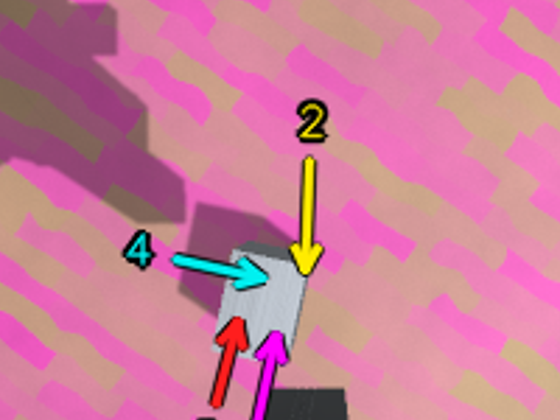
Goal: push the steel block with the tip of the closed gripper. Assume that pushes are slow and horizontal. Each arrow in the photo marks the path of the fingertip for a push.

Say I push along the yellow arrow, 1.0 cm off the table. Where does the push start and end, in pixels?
From (309, 161) to (305, 270)

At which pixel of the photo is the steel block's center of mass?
(266, 299)

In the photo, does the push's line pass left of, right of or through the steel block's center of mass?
Right of it

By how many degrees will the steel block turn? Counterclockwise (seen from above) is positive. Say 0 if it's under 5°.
-12
